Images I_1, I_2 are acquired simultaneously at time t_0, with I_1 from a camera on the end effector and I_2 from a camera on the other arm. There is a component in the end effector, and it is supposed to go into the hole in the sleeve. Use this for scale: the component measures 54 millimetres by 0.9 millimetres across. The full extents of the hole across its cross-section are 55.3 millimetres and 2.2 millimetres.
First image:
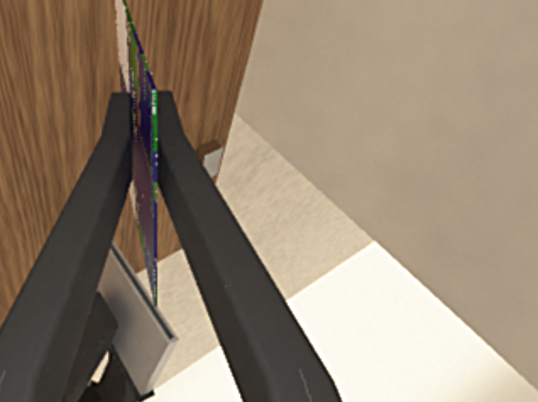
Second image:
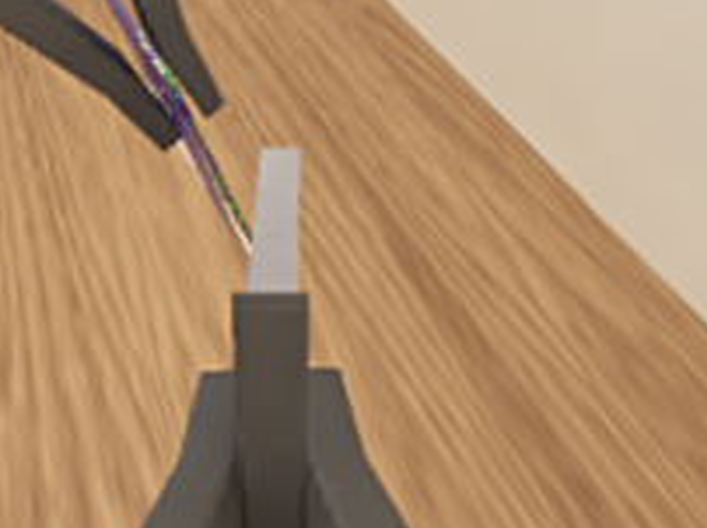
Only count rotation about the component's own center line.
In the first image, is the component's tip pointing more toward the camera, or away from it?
Away
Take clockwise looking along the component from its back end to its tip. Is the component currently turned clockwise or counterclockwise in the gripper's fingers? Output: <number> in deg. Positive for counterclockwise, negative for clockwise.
10
